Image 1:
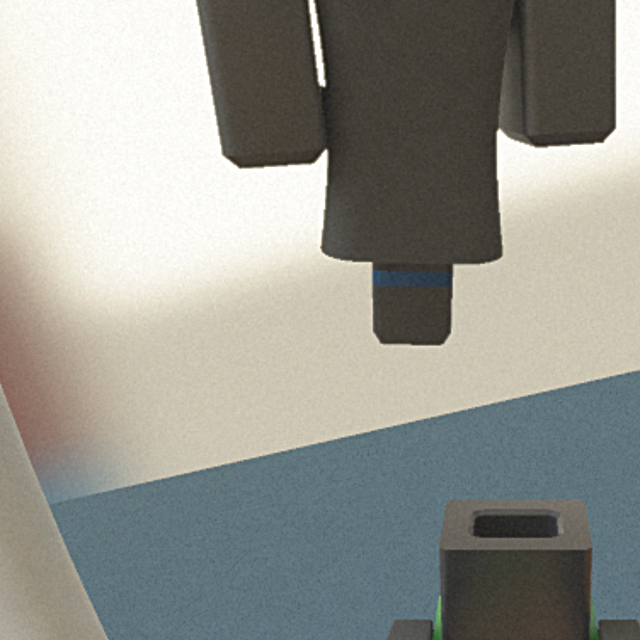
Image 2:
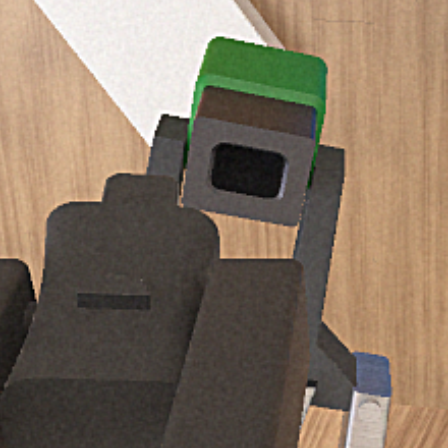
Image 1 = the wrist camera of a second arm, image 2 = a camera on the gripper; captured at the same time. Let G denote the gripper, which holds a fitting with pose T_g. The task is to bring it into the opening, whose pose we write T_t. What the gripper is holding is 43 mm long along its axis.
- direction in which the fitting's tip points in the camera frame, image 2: [-0.08, -0.67, 0.74]

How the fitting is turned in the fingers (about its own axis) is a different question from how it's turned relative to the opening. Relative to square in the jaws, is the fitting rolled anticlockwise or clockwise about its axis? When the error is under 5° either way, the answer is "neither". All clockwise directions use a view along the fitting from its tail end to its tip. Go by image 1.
clockwise

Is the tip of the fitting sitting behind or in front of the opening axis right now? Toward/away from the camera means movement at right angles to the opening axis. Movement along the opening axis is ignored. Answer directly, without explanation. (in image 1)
behind

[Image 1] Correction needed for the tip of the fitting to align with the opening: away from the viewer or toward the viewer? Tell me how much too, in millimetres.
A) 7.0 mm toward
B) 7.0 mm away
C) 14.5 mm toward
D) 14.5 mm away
A
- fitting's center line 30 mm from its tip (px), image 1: [413, 96]

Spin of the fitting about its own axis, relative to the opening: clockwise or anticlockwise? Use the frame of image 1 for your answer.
anticlockwise

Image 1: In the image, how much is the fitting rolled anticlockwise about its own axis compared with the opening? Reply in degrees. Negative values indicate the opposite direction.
7

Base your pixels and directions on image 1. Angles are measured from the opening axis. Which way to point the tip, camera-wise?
Toward the camera.

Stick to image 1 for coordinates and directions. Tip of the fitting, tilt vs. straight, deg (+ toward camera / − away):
-11°
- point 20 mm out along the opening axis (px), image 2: [237, 231]
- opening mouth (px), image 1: [515, 523]
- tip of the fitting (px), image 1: [411, 335]
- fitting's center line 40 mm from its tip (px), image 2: [107, 404]
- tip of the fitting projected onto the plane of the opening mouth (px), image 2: [167, 123]

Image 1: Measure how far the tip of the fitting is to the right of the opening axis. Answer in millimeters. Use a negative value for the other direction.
-13.4
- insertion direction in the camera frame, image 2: [-0.06, -0.50, 0.86]
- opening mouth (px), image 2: [247, 173]
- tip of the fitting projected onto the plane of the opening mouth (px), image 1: [418, 505]
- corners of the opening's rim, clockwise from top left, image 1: [474, 510], [556, 510], [559, 536], [471, 536]
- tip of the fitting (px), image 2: [144, 190]

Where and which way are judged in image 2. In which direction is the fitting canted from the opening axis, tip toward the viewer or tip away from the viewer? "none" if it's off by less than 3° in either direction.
toward

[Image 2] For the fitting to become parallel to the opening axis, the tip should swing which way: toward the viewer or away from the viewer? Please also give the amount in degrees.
away, 11°

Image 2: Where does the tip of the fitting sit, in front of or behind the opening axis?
in front
